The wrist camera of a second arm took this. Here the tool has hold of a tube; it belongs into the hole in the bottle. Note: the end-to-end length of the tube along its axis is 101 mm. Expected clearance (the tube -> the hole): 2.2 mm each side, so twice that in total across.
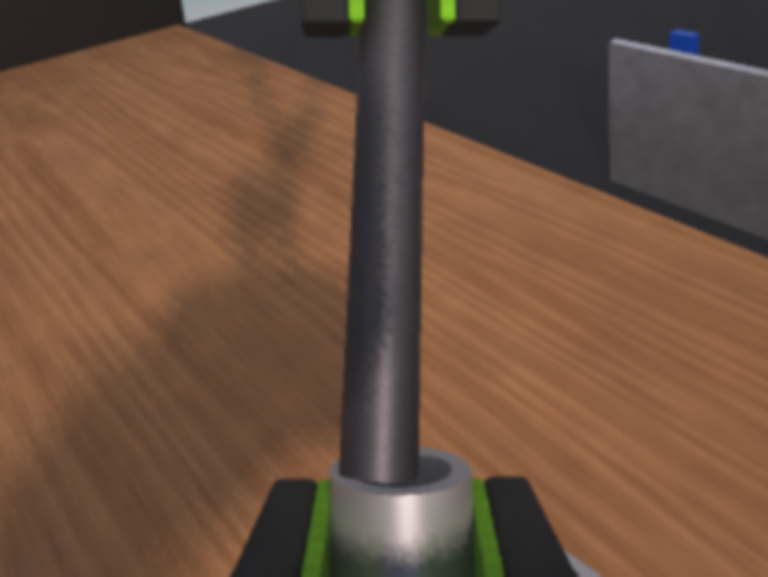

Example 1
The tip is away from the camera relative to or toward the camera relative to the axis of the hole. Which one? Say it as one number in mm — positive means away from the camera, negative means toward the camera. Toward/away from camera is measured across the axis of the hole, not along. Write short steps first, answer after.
Tip at (378, 474), hole at (400, 468)
Gap along the axis ≈ 3.1 mm
Pushed straight in, it lands at (379, 501)
Its miss has a component of 32.5 px toward the camera
Scale that way ≈ 2.72 px/mm
Offset = 32.5 / 2.72 = 11.9 mm
So: -11.9
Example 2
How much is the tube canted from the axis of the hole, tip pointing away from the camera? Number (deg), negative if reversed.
-10
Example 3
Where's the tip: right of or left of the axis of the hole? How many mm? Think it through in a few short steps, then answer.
Tip at (378, 474), hole at (400, 468)
Gap along the axis ≈ 3.1 mm
Pushed straight in, it lands at (379, 501)
Its miss has a component of 21.6 px left
Scale that way ≈ 7.41 px/mm
Offset = 21.6 / 7.41 = 2.9 mm
So: left, 2.9 mm
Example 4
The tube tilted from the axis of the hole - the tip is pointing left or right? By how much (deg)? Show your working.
Tip at (378, 474)
50 mm back along its center line: (390, 100)
If it were straight, that would be at (372, 88)
The difference has a component of 17.4 px right
At about 6.83 px/mm, that's 17.4 / 6.83 = 2.5 mm
Its tail end leans asin(2.5 / 50) = 3° that way, so its tip points left
So: left, 3 deg
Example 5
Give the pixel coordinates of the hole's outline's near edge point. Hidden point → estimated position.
(401, 487)
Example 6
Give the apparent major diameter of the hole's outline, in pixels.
104 px
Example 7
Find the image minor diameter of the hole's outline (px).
36 px
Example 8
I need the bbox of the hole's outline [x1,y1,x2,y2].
[348, 451, 452, 487]
